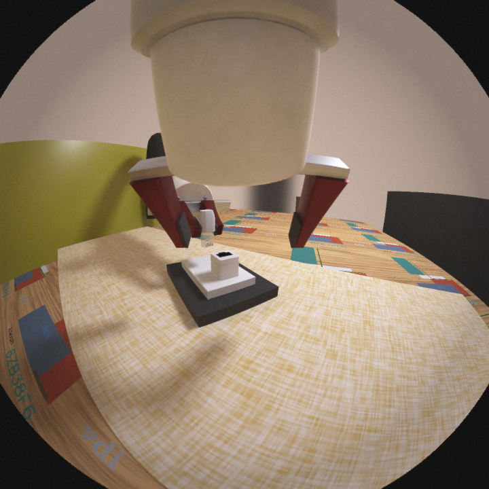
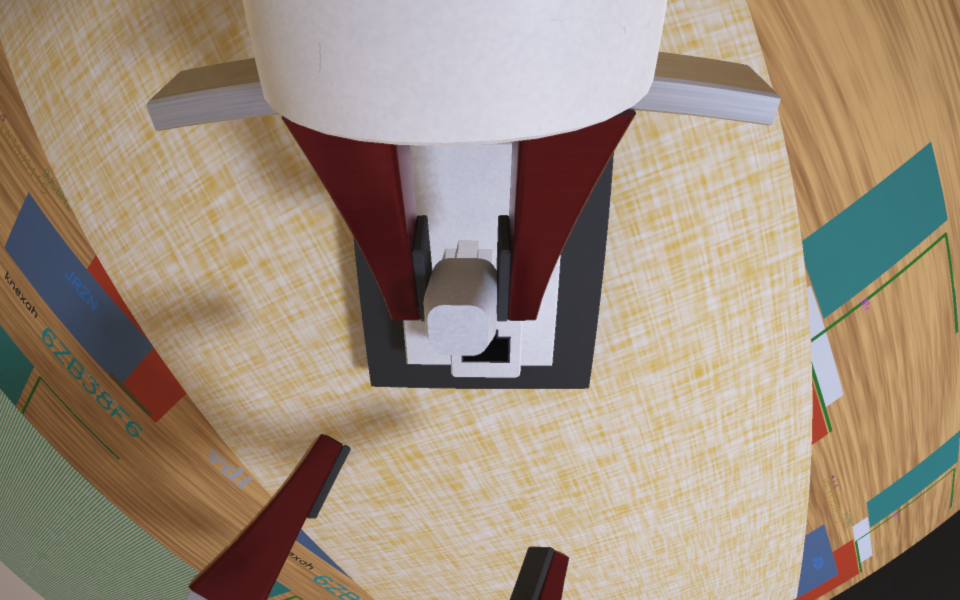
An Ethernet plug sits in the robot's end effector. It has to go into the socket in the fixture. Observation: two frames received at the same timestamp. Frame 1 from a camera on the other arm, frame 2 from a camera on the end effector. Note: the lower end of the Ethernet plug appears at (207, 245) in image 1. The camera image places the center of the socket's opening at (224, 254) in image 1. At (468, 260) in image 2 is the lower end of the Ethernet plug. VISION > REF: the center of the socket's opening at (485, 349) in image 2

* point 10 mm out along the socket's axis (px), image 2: (485, 370)
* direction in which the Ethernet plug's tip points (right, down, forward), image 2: [0.04, -0.44, 0.90]
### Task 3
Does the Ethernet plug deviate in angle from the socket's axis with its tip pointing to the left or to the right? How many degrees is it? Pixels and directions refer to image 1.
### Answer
right, 1°
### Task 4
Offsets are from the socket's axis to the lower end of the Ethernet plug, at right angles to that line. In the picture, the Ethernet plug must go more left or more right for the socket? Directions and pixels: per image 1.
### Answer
More right
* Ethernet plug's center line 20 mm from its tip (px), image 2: (463, 295)
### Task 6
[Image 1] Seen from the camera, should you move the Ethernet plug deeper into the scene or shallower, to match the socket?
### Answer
Shallower
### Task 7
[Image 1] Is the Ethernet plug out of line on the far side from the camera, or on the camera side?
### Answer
On the far side from the camera, 22.0 mm.
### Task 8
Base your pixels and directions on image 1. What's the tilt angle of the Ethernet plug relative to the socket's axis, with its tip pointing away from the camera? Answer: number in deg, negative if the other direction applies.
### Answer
+1
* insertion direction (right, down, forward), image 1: [-0.03, 0.96, 0.28]
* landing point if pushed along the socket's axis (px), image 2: (469, 259)
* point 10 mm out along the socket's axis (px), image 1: (224, 243)
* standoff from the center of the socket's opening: 1.2 mm
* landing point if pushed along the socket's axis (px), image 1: (207, 247)
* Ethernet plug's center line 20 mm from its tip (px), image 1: (206, 226)
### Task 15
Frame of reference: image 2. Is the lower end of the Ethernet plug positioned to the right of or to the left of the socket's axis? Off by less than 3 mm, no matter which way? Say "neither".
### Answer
left
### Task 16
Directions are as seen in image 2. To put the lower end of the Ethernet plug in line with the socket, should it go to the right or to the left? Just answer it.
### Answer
right
